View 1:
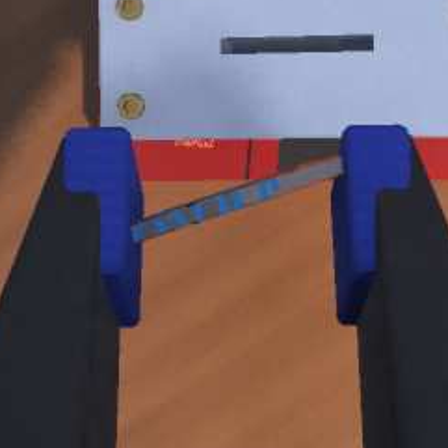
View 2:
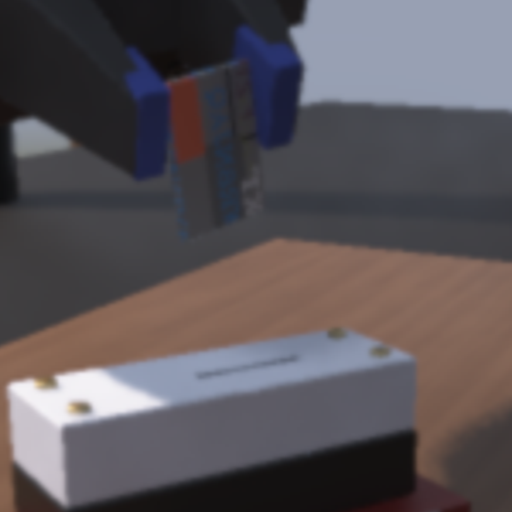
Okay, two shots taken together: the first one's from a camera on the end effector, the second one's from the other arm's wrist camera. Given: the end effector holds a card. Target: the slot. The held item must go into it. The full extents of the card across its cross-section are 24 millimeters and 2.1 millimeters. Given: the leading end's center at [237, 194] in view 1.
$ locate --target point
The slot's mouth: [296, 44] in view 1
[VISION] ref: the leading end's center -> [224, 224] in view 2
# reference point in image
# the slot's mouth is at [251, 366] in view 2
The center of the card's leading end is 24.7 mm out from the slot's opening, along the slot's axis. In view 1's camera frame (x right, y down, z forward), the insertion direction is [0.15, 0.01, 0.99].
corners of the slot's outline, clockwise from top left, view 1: [220, 37], [373, 34], [374, 51], [220, 54]
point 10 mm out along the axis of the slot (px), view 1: [290, 41]
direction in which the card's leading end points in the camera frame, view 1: [0.01, 0.08, 1.00]
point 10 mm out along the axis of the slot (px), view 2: [250, 318]
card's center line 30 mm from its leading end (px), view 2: [207, 81]
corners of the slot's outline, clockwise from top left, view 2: [193, 374], [299, 355], [306, 359], [199, 378]
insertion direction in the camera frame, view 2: [-0.01, 0.95, 0.31]
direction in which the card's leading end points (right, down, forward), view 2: [0.07, 0.89, 0.44]
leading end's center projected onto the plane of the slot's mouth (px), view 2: [226, 336]
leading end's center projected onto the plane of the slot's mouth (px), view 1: [259, 180]
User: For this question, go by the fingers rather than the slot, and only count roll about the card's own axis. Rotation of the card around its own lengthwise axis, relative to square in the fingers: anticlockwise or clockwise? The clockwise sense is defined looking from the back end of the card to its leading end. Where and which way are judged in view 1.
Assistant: anticlockwise
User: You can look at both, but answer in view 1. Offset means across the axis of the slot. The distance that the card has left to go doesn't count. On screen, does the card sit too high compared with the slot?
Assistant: No
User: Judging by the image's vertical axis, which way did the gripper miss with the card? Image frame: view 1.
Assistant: Down
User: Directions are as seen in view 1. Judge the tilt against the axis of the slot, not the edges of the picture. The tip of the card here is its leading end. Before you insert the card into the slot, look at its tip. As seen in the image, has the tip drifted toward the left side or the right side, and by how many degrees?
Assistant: The left side, 8 degrees
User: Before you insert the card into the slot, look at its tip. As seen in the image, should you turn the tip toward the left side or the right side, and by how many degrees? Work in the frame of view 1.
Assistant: The right side, 8 degrees
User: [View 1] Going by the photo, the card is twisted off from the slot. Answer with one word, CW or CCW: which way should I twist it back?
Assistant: CW
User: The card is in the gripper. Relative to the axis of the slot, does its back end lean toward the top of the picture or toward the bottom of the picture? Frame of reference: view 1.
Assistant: up
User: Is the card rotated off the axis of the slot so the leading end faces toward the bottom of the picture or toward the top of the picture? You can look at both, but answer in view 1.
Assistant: down
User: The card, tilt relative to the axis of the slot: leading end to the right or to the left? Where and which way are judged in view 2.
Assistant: right
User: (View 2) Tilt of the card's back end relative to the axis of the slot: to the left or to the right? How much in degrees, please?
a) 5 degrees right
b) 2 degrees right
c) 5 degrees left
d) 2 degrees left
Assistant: c
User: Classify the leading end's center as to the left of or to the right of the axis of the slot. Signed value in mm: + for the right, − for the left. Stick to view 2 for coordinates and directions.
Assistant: -5
